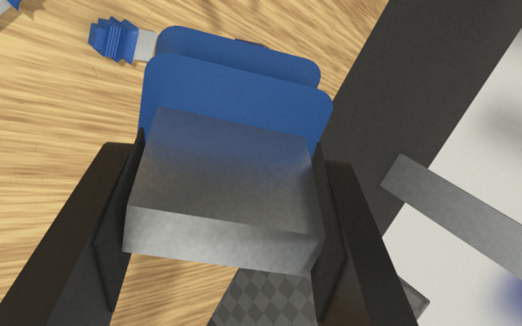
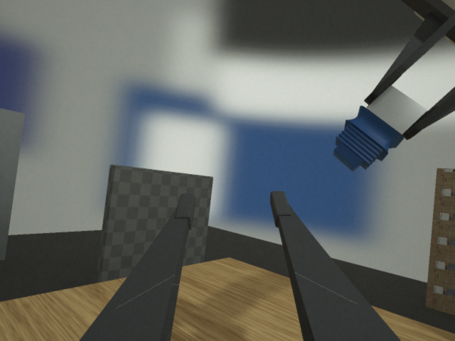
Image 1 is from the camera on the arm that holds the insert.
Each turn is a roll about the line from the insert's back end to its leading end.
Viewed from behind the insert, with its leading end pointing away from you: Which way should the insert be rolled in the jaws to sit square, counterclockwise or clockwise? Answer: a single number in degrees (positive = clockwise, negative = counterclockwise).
-10
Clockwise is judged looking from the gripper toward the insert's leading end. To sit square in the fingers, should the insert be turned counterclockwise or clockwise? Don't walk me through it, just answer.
Counterclockwise
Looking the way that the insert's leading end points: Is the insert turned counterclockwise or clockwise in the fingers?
Clockwise
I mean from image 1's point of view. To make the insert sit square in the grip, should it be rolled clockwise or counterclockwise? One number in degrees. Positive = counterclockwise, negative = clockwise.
10
